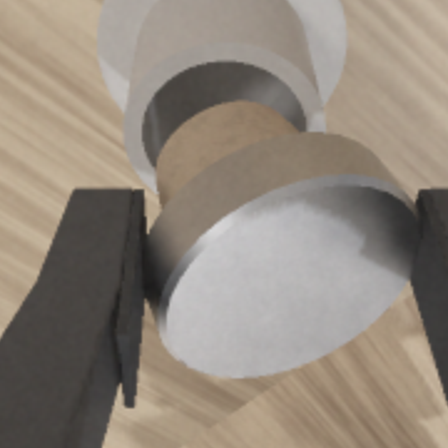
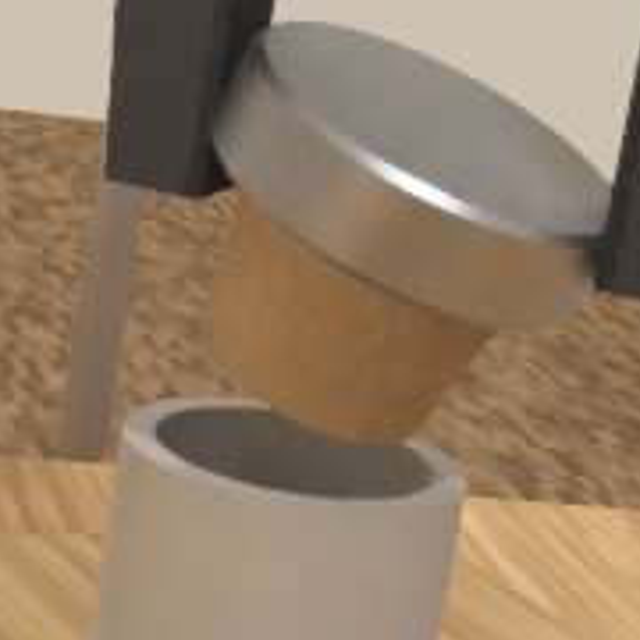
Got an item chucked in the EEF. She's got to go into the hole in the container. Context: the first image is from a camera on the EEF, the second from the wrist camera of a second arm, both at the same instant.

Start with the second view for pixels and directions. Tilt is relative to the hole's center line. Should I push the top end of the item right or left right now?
Left
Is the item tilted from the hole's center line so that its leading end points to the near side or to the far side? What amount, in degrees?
Far side, 10°
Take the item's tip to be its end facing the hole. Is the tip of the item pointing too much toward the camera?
No
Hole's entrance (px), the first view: [224, 136]
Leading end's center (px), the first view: [225, 163]
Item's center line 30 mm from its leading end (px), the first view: [294, 286]
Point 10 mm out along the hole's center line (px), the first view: [225, 167]
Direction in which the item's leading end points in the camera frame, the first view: [-0.32, -0.66, 0.68]
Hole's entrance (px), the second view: [294, 450]
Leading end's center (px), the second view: [309, 372]
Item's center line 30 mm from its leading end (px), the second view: [438, 133]
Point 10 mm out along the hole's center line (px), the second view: [310, 361]
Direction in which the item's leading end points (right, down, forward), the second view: [-0.42, 0.82, 0.40]
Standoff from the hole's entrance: 8.8 mm
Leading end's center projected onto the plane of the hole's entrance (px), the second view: [295, 451]
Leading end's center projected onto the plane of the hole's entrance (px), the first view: [224, 136]
